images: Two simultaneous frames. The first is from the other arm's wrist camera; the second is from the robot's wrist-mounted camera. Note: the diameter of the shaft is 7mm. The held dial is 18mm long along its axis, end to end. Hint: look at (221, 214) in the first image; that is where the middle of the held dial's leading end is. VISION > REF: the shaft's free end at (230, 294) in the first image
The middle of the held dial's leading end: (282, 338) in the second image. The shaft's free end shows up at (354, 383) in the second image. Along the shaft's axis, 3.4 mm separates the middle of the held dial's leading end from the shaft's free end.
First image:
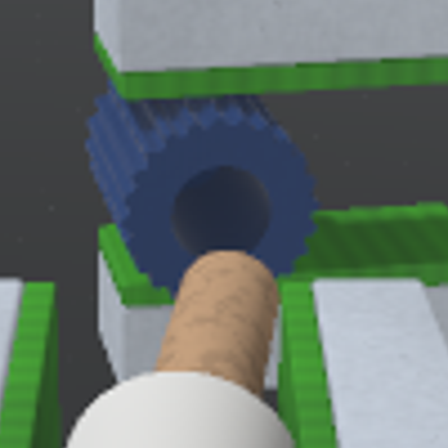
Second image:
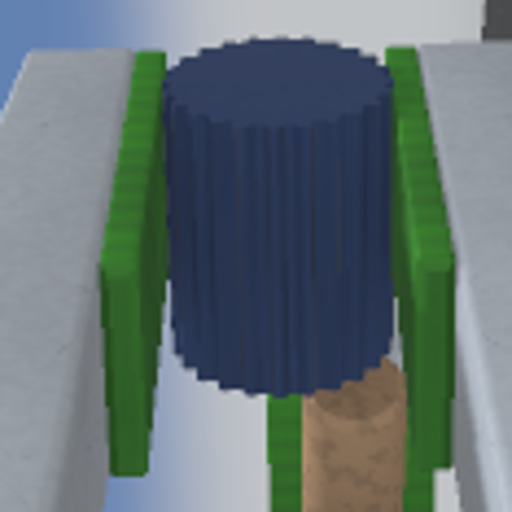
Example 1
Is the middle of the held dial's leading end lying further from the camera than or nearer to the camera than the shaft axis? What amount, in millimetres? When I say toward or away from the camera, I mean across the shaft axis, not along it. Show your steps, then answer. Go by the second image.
The second image: leading end at (282, 338), shaft at (354, 383)
The first image: leading end at (221, 214), shaft at (230, 294)
Let g be the gap along the axis, d the offset away from the second image's camera, and s the offset to the right in the second image
s ≈ -4.7 mm
In the second image it looks 2.8 mm out along the axis: 0.65 g + 0.76 d + 0.02 s = 2.8
In the first image it looks -2.0 mm across the axis (right is positive): -0.97 d + 0.24 s = -2.0
Solving: g = 3.4 mm, d = 0.9 mm
So: Further, 0.9 mm
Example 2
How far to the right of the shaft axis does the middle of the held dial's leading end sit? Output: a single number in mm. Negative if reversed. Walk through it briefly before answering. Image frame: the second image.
Leading end at (282, 338), shaft at (354, 383)
Gap along the axis ≈ 3.4 mm
Pushed straight on, it lands at (283, 373)
Its miss has a component of 71.3 px to the left
Scale that way ≈ 15.3 px/mm
Offset = 71.3 / 15.3 = 4.7 mm
So: -4.7
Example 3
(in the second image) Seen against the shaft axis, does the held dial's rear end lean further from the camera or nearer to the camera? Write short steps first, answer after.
If it were straight, the held dial would be seen about 42° from end-on
It's seen about 59° from end-on
Its rear end leans 59 - 42 = 17° further from the camera, so its leading end points nearer to the camera
So: Further
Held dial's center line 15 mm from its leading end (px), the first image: (182, 148)
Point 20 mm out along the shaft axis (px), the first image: (254, 197)
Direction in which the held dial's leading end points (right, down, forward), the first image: [0.18, 0.35, -0.92]
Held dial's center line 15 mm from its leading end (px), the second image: (278, 126)
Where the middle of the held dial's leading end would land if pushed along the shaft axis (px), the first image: (216, 231)
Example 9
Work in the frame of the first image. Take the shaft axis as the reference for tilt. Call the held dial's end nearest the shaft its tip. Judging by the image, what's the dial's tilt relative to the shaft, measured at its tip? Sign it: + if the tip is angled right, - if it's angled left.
17°
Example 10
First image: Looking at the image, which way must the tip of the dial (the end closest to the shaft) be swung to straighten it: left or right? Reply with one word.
left
